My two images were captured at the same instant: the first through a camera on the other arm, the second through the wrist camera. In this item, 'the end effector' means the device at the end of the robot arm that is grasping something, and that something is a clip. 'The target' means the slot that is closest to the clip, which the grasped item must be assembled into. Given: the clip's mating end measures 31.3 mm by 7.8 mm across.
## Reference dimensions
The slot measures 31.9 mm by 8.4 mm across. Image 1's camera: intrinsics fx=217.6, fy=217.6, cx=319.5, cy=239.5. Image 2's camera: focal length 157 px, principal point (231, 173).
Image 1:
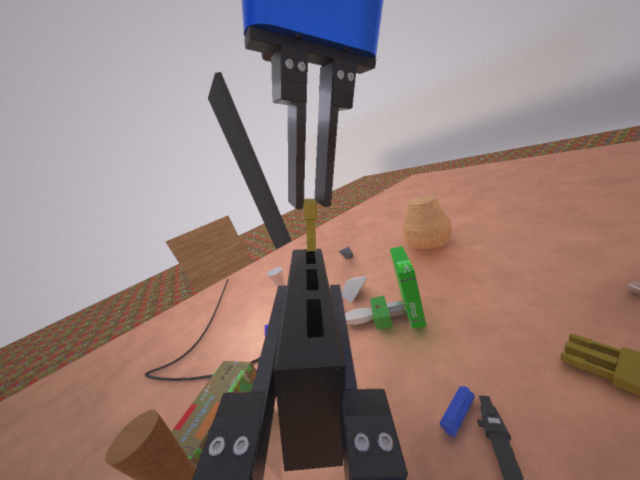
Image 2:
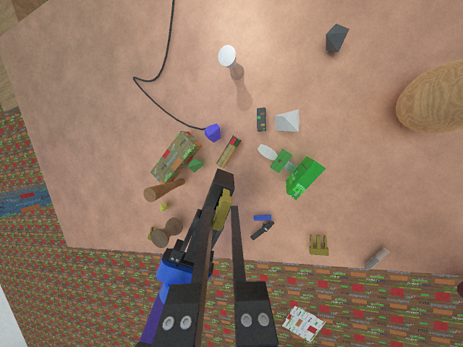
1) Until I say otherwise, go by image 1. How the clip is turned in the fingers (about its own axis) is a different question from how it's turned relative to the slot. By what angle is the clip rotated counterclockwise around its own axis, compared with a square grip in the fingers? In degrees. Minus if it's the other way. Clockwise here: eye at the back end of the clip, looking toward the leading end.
-21
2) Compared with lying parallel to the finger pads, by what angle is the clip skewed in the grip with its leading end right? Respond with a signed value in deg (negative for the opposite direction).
0
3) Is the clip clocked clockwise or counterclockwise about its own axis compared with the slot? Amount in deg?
1° counterclockwise
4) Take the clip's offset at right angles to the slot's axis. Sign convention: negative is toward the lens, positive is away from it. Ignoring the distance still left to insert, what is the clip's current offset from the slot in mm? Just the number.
6.6
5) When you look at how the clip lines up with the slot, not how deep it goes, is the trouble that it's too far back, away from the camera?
Yes
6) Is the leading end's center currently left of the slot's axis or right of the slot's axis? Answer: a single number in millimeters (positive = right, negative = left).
+0.5
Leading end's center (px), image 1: (311, 246)
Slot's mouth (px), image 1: (310, 256)
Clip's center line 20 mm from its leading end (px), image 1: (310, 224)
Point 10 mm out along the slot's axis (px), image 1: (310, 246)
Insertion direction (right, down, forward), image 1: [0.02, 0.95, 0.31]
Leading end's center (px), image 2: (222, 199)
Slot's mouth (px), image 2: (220, 200)
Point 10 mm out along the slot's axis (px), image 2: (220, 204)
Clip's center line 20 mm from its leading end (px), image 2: (222, 206)
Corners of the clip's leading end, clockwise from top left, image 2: (223, 188), (229, 190), (221, 209), (216, 207)
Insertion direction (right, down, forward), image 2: [-0.01, -0.30, 0.96]
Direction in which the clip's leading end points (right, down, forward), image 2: [-0.03, -0.25, 0.97]
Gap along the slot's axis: 7.5 mm
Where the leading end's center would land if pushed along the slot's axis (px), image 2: (223, 196)
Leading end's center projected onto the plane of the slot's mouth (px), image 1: (311, 254)
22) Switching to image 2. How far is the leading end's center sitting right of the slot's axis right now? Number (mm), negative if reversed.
+2.4
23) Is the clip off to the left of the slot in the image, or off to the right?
It's off to the right.
